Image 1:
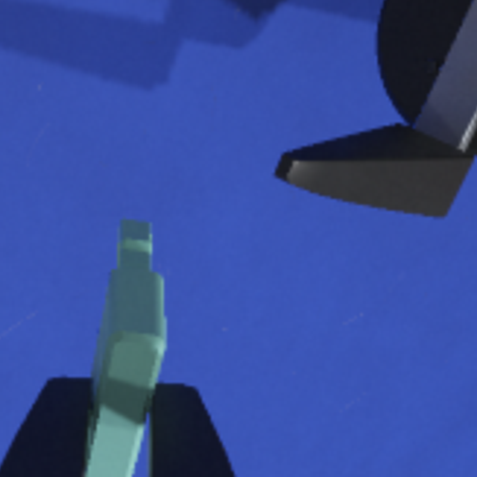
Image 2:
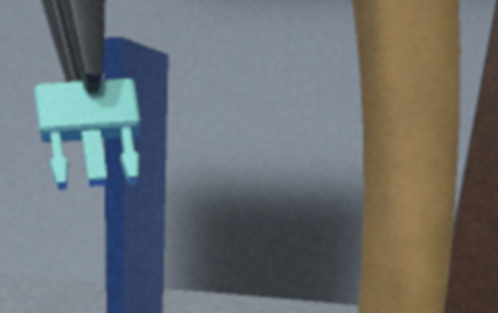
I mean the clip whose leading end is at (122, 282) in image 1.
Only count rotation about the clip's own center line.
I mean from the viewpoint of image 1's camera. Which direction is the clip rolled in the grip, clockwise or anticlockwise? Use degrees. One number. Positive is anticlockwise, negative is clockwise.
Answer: -7

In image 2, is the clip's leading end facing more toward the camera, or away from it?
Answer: Toward
